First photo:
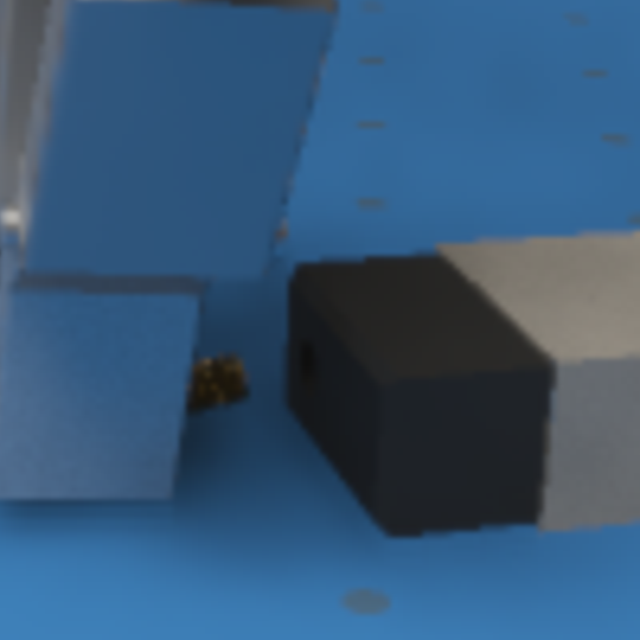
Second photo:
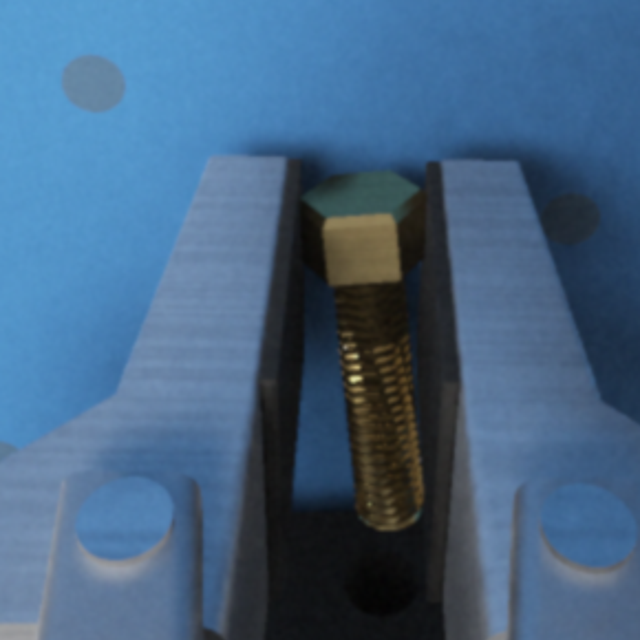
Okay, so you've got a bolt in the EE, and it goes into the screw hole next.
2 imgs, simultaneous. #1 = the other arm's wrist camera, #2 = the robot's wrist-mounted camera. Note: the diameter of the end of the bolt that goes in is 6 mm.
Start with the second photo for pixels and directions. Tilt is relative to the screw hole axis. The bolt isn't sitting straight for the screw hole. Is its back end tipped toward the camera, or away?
Away

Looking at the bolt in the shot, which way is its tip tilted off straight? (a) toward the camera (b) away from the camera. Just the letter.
a

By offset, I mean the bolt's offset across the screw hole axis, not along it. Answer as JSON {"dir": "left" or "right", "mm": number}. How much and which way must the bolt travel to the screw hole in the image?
{"dir": "left", "mm": 1}

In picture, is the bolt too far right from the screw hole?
Yes

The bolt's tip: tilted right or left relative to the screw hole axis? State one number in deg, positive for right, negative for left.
3

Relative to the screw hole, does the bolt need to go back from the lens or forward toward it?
Forward toward the lens, 1 mm.

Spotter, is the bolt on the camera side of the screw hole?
No
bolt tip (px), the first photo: x=239, y=377
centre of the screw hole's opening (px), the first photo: x=308, y=367
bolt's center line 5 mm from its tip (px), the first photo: x=198, y=387
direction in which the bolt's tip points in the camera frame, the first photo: [0.95, -0.23, 0.23]
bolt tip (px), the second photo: x=390, y=506
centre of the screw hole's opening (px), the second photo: x=381, y=582
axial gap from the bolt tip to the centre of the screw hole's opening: 8 mm
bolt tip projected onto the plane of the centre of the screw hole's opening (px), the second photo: x=392, y=573
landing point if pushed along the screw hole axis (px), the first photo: x=305, y=372

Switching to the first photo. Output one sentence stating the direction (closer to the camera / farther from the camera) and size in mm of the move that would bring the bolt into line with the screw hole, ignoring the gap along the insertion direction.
Move it 1 mm closer to the camera.

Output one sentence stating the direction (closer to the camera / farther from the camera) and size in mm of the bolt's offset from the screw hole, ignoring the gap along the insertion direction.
The bolt is 1 mm farther from the camera.
